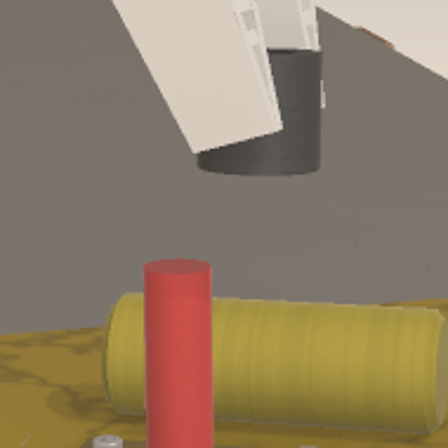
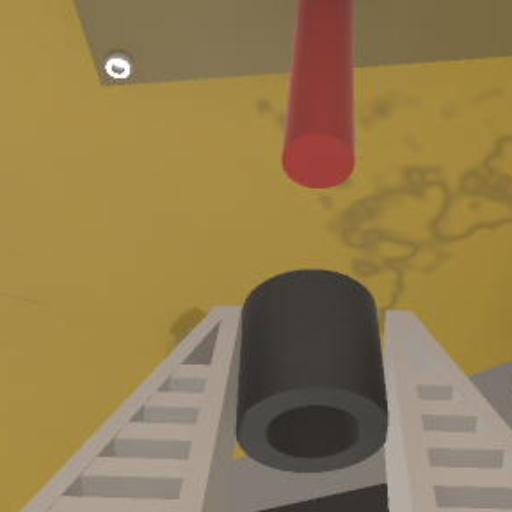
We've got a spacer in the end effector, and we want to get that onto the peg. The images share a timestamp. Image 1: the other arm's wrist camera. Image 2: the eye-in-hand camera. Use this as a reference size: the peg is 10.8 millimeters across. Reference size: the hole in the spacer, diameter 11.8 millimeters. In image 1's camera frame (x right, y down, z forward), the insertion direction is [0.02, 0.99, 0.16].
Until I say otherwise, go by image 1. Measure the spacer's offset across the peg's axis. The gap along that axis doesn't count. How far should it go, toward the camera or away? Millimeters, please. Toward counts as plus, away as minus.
-5 mm
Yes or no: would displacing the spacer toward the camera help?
No
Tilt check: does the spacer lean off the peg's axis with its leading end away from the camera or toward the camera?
Toward
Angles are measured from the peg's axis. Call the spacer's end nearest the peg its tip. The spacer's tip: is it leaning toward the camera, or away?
toward
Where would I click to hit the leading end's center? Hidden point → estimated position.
(258, 168)
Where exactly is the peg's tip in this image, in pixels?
(177, 266)
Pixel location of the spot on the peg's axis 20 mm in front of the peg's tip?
(175, 141)
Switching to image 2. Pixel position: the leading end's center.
(309, 312)
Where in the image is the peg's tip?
(318, 162)
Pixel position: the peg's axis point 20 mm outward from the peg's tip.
(313, 266)
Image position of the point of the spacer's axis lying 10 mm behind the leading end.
(311, 375)
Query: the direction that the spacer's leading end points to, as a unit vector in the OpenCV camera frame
[-0.04, -0.59, 0.81]
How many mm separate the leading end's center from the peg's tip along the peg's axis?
16 mm
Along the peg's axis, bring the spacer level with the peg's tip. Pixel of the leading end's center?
(313, 227)
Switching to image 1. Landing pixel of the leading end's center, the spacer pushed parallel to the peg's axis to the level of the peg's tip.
(259, 272)
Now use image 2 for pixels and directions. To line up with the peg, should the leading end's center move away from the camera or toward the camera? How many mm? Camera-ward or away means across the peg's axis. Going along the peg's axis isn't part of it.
14 mm toward
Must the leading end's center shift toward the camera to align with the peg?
Yes
